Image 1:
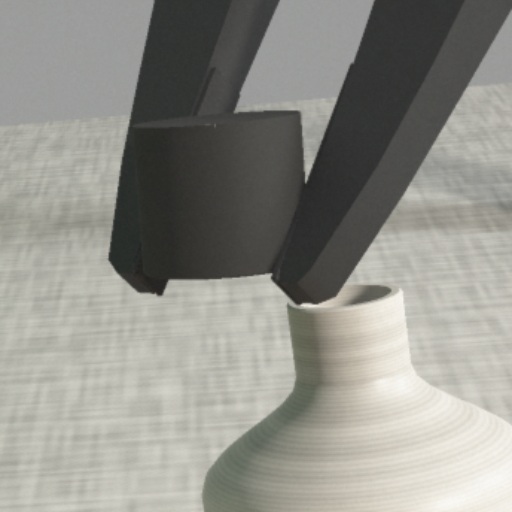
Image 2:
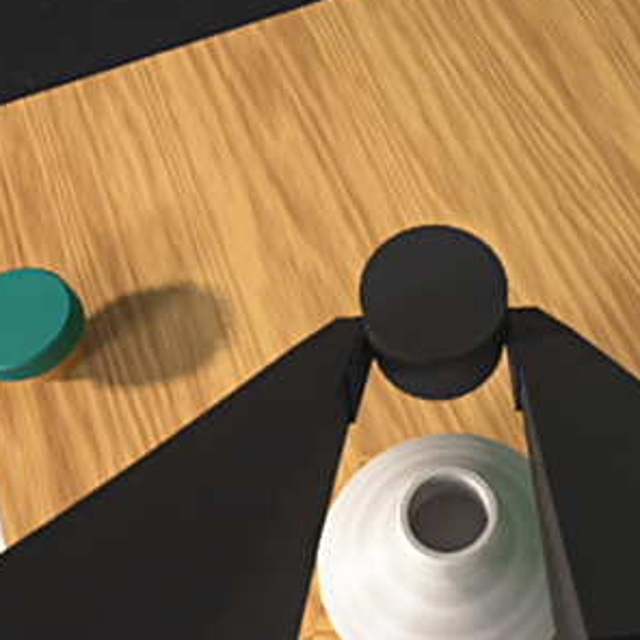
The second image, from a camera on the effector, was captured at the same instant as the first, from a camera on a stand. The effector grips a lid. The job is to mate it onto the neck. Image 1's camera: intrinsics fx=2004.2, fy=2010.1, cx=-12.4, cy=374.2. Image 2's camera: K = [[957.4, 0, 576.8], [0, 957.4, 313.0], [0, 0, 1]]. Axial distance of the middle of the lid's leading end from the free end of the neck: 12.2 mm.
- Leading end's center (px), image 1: [226, 267]
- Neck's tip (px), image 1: [343, 296]
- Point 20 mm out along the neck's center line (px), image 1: [328, 176]
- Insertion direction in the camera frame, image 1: [0.16, 0.96, 0.22]
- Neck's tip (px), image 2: [448, 512]
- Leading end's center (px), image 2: [438, 338]
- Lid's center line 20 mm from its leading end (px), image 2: [434, 296]
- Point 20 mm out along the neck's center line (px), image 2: [447, 478]
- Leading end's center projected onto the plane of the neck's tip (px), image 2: [439, 365]
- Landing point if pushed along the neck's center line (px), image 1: [237, 344]
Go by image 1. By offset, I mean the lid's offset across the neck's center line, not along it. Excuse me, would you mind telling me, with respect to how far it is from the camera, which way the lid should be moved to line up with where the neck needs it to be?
Farther from the camera
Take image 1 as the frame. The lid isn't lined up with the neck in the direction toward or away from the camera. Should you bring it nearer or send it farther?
Farther
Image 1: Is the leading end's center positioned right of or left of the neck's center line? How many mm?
Left, 18 mm
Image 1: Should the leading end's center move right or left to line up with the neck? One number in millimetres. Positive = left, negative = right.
-18
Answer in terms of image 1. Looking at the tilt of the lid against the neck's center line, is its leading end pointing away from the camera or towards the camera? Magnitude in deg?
Towards, 3°
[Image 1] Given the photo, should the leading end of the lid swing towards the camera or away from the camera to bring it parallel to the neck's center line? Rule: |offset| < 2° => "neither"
Away
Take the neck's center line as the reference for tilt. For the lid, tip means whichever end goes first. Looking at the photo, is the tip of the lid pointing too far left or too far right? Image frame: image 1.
It's pointing too far left.
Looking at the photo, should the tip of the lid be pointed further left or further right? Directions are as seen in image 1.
It should be pointed further right.
